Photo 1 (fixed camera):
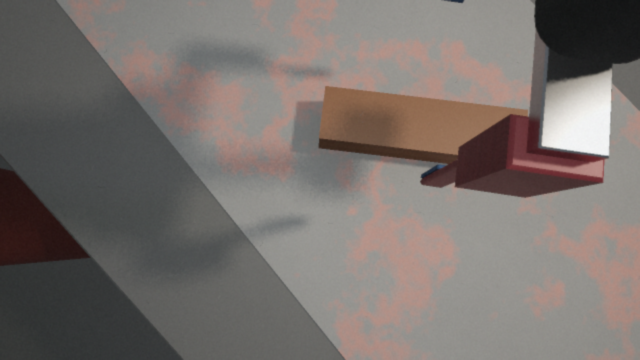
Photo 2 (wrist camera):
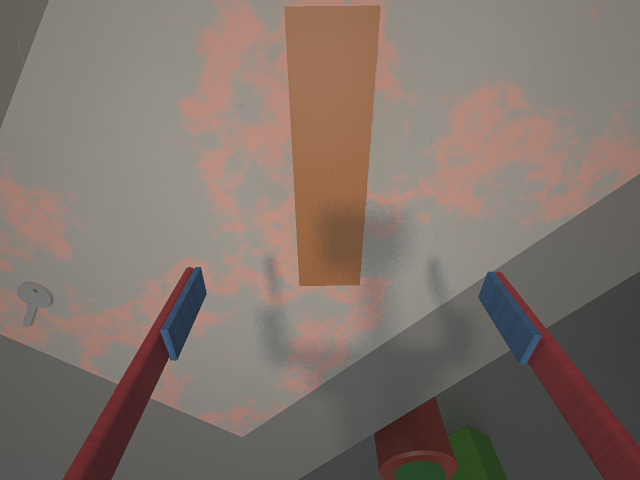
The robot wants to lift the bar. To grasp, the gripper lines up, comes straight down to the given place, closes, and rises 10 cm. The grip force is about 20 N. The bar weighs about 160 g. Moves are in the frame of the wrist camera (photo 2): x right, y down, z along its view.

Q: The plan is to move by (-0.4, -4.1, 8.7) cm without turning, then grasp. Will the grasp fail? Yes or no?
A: No

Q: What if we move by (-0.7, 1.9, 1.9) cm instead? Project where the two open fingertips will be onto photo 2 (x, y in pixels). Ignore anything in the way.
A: (204, 320) and (441, 323)

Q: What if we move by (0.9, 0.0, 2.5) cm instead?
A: (247, 272) and (473, 276)

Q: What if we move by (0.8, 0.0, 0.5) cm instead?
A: (231, 278) and (496, 282)

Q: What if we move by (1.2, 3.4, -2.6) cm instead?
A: (212, 425) and (576, 428)

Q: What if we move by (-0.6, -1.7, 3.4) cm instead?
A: (219, 231) and (431, 235)

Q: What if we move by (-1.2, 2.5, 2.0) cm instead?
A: (191, 334) and (427, 337)

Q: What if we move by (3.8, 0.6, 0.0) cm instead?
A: (314, 298) and (591, 302)

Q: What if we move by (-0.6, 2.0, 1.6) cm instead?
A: (202, 326) and (445, 329)
